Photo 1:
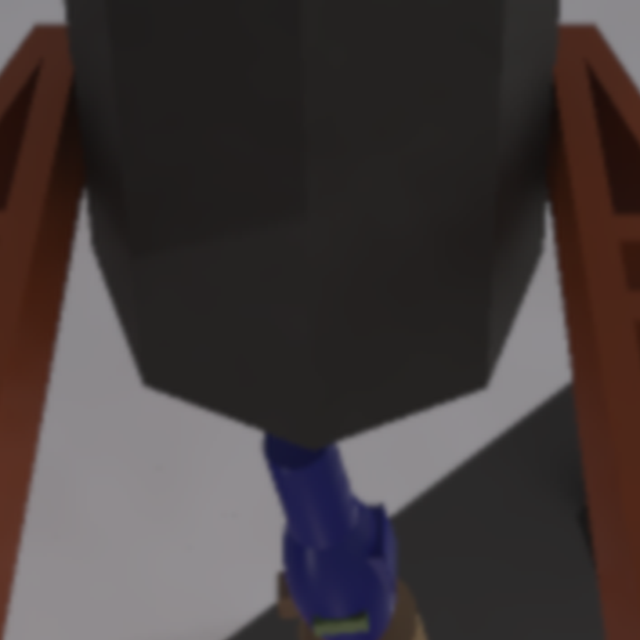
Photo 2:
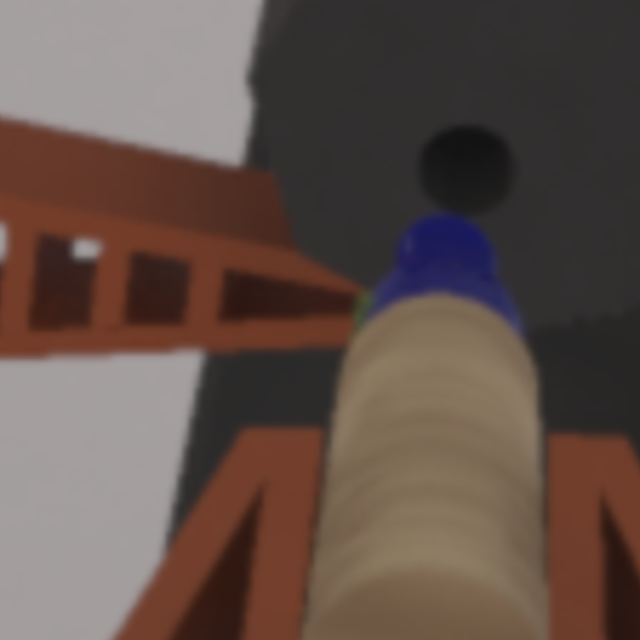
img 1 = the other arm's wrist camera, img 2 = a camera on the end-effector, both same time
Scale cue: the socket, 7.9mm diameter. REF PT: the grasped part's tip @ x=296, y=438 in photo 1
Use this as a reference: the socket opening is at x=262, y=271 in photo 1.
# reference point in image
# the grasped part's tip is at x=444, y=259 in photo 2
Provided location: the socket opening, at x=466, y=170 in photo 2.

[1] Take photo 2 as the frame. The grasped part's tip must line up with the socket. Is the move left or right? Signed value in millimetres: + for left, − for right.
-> -1.4

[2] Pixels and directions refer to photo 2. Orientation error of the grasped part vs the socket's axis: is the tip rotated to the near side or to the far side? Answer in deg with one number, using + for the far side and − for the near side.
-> 10.8

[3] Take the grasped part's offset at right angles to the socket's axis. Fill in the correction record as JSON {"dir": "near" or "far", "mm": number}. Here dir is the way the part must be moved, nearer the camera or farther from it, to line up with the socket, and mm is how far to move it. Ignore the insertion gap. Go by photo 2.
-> {"dir": "far", "mm": 2.8}

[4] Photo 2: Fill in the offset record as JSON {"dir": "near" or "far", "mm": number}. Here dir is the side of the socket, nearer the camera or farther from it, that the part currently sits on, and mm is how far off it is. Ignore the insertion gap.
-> {"dir": "near", "mm": 2.8}
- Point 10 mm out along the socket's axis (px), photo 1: x=265, y=345
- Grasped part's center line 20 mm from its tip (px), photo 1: x=339, y=566
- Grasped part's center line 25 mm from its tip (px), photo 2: x=439, y=367
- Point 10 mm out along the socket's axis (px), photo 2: x=464, y=227
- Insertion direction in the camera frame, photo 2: [0.05, -0.31, 0.95]
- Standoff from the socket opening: 21.2 mm
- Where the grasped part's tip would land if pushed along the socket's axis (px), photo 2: x=450, y=137
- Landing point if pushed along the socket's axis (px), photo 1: x=291, y=286

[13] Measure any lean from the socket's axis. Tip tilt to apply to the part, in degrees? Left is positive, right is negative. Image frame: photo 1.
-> -10.7°

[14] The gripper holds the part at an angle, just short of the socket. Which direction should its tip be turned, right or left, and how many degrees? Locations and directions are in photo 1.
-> Right, 10.7 degrees
